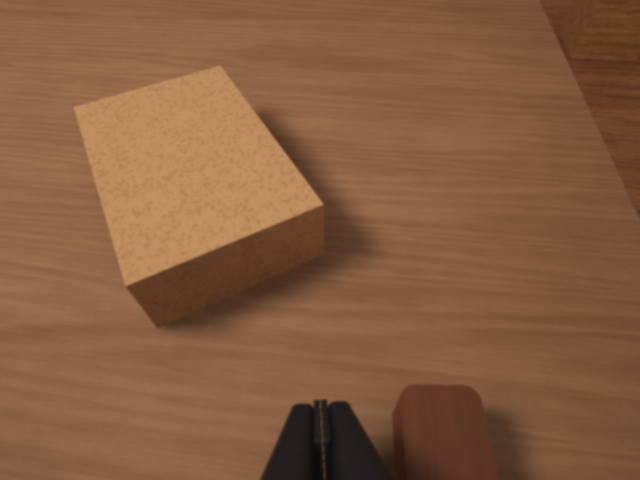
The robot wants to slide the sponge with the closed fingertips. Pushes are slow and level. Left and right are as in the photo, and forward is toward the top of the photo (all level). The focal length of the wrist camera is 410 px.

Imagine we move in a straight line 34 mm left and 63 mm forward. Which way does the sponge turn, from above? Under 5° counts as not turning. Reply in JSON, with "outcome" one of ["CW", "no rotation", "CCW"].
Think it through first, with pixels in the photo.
The push goes from (321, 428) to (220, 226).
In the photo, it goes mostly up.
The center of mass is at (193, 177). Projected to the push's height, it's at (189, 166).
The push's line passes through the center of mass.
Pushing up, through the center of mass, slides it with almost no turn.
Answer: {"outcome": "no rotation"}

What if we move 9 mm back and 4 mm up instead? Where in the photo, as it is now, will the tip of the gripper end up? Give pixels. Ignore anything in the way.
(321, 469)
